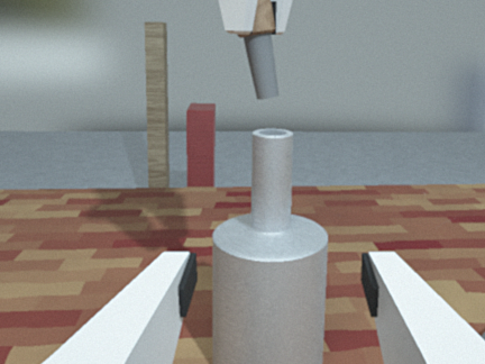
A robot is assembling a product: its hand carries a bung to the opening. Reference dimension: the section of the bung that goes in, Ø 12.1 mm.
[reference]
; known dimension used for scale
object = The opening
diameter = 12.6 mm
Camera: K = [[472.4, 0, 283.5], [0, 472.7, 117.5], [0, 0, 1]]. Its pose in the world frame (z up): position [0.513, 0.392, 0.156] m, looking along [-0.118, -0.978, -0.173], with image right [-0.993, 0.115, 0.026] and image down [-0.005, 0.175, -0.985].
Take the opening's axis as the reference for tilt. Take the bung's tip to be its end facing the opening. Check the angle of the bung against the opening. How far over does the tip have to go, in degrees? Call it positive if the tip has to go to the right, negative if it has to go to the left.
-11°
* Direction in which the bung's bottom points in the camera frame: [0.17, 0.98, 0.14]
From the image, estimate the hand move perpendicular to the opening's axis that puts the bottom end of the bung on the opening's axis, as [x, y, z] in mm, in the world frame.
[-2.3, 1.8, 0.0]
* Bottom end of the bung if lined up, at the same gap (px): (273, 98)
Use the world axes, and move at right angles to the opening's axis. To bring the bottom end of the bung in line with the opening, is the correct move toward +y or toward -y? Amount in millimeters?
Can't tell exactly from this view: somewhere between 1.0 mm -y and 9.0 mm +y. A closer look or another angle would help.
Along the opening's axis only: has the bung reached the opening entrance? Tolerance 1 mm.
No
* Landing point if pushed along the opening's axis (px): (267, 131)
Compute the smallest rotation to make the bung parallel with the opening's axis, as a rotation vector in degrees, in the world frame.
[-3, -11, 0]
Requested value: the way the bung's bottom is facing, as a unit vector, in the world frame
[-0.19, 0.05, -0.98]
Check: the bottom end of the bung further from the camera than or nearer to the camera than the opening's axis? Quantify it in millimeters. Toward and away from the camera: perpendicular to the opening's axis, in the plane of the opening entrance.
Unclear from this view: somewhere between 3.0 mm nearer and 8.0 mm further. A closer look or another angle would help.
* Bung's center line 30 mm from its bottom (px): (256, 29)
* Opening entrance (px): (272, 132)
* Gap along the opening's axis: 15.6 mm
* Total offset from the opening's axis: 2.9 mm
